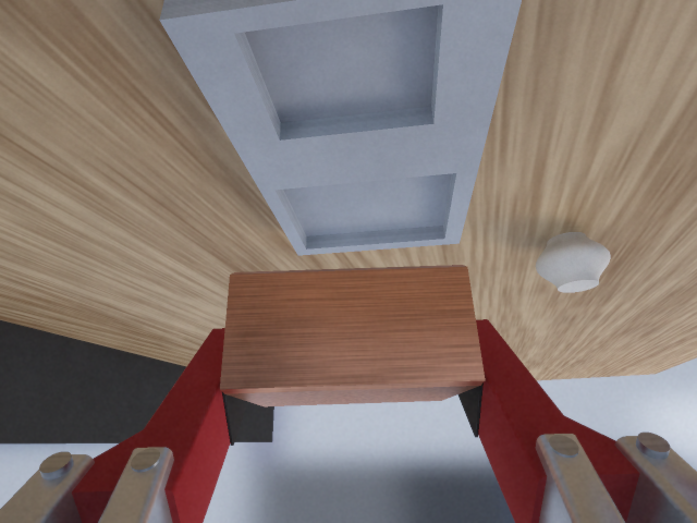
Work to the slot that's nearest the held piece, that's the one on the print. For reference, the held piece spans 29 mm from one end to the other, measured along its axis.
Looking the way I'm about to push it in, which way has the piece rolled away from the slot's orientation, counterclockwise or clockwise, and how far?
Clockwise, 7°.

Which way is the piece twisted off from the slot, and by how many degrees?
Clockwise, 7°

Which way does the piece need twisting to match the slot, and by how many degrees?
Counterclockwise, 7°

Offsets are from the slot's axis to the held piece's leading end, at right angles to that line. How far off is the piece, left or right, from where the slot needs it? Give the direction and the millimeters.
0.7 mm left

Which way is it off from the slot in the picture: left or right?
Left

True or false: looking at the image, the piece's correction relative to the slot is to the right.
True

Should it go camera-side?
Yes.

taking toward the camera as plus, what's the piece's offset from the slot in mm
-13.8 mm

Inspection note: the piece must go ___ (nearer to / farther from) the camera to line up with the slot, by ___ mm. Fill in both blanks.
Nearer to, 13.8 mm
